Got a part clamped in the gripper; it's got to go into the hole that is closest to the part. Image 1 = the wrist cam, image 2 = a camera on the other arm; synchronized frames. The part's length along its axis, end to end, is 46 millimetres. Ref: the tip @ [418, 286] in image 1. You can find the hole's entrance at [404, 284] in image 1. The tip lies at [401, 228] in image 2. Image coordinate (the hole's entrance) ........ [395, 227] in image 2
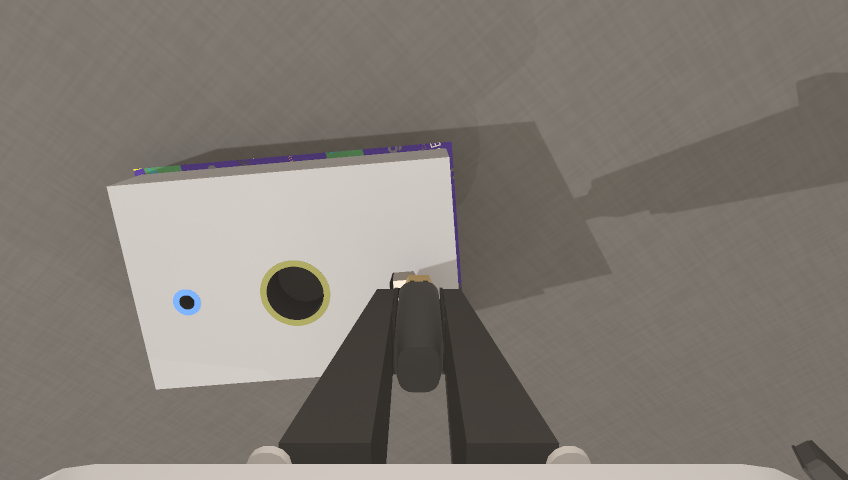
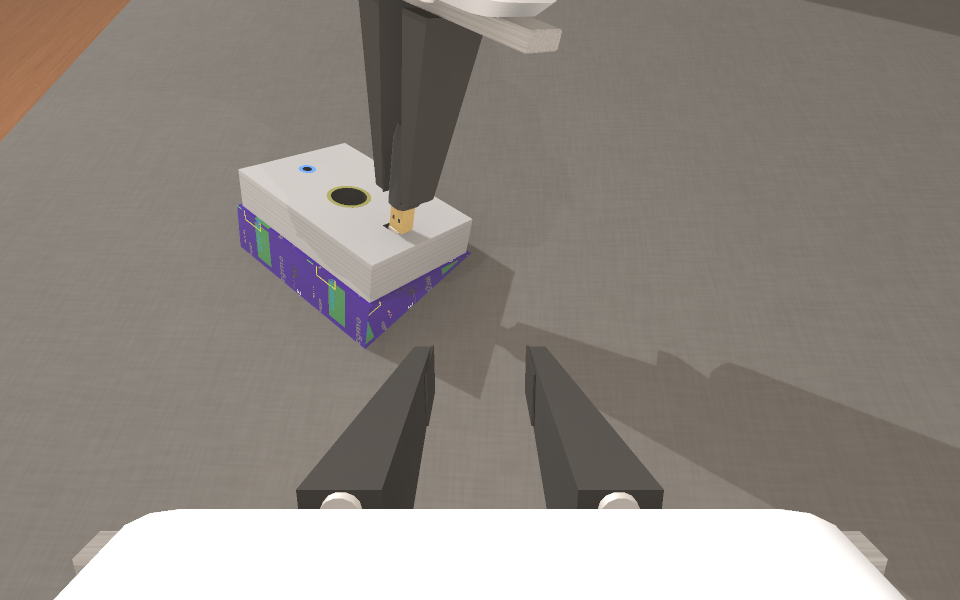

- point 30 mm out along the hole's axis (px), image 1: [401, 330]

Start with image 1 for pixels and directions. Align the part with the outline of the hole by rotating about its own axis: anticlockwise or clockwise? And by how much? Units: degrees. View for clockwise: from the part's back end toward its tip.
anticlockwise, 5 degrees

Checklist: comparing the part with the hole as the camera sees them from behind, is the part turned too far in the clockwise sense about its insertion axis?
Yes
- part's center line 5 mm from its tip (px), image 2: [402, 218]
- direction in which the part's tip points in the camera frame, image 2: [-0.18, 0.76, 0.63]
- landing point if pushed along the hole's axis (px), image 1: [418, 284]
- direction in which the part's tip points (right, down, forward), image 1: [0.00, -0.28, 0.96]
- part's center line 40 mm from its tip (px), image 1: [418, 355]
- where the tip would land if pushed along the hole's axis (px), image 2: [401, 231]
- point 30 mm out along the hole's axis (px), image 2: [401, 163]

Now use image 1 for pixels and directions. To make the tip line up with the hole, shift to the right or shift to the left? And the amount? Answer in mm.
left, 4.1 mm

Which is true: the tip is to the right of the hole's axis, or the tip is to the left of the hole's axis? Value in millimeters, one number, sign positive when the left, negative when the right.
-4.1
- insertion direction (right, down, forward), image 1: [0.00, -0.28, 0.96]
